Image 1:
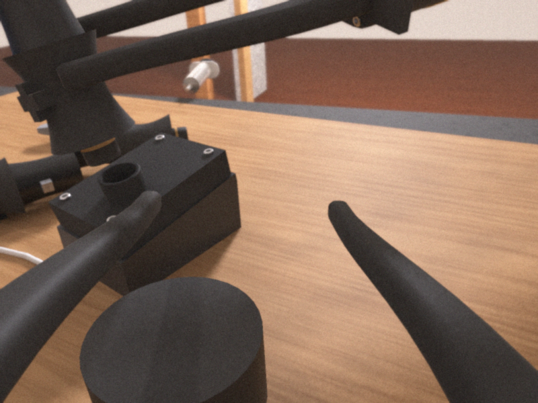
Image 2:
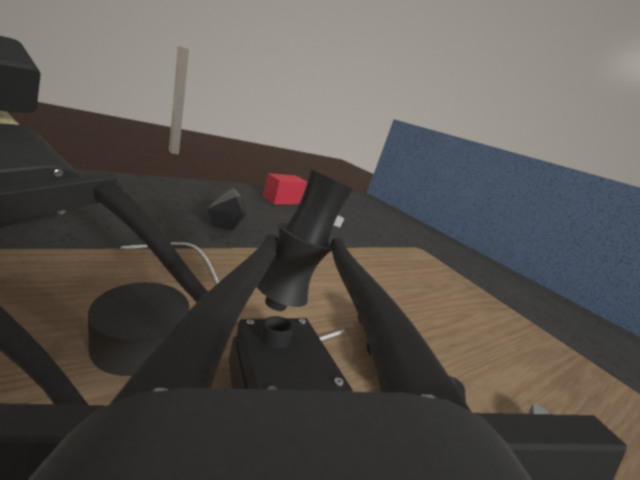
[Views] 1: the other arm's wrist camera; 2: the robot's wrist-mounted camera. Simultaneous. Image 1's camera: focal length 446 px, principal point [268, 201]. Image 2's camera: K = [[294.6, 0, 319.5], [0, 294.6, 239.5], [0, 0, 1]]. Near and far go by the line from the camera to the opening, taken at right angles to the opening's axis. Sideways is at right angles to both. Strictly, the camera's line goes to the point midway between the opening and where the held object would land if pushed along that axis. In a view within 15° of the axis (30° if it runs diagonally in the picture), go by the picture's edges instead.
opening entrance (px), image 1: [118, 172]
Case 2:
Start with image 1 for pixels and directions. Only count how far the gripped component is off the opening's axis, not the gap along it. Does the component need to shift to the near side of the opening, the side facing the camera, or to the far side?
far
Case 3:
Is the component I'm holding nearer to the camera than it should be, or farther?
It's nearer than it should be.
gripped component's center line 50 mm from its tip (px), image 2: [310, 226]
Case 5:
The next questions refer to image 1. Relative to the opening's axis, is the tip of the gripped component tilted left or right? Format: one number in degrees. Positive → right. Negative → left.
2.2
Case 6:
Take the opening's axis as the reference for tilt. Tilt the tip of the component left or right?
Left
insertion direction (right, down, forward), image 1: [0.15, 0.79, 0.59]
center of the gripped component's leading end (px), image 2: [275, 304]
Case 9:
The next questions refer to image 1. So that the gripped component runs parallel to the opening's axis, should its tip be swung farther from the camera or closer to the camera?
farther
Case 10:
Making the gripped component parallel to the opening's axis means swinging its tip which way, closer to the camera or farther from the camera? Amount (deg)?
farther, 11.7°
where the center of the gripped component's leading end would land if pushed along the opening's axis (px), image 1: [113, 179]
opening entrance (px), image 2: [278, 323]
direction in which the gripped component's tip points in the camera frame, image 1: [0.27, 0.86, 0.43]
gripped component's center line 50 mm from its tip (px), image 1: [41, 26]
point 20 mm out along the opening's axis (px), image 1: [100, 129]
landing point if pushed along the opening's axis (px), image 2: [272, 319]
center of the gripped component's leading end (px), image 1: [105, 159]
